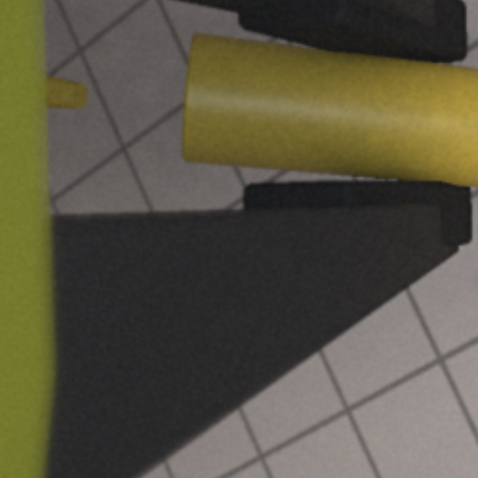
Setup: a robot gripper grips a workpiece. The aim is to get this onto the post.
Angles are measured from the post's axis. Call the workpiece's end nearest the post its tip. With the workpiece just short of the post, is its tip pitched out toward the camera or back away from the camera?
Out toward the camera
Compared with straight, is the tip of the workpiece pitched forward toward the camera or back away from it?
The tip is pitched forward toward the camera.
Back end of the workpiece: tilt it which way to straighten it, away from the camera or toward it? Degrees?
Toward the camera, 21°
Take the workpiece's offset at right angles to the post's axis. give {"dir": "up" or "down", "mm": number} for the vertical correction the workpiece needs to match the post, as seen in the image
{"dir": "down", "mm": 1}
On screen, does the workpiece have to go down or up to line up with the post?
Down
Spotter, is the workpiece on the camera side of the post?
Yes
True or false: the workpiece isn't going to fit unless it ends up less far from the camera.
False
